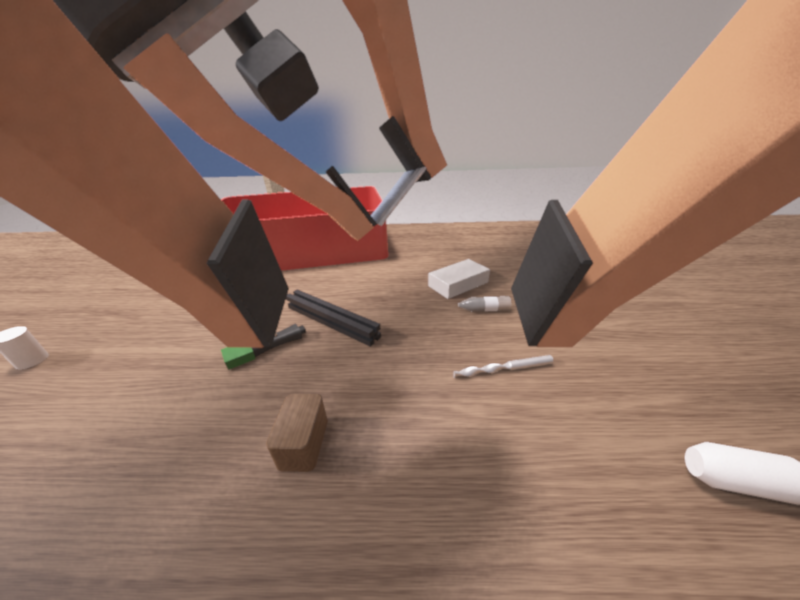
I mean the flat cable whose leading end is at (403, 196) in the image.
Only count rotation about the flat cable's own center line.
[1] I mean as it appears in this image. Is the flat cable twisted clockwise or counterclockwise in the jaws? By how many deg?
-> Counterclockwise, 12 degrees

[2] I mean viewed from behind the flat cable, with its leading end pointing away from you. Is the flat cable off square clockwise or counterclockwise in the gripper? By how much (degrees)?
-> Clockwise, 12 degrees

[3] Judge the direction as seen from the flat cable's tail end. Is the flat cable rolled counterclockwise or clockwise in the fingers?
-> Clockwise

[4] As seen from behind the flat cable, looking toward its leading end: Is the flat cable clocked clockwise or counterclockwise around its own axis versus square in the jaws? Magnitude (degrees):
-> Clockwise, 12 degrees
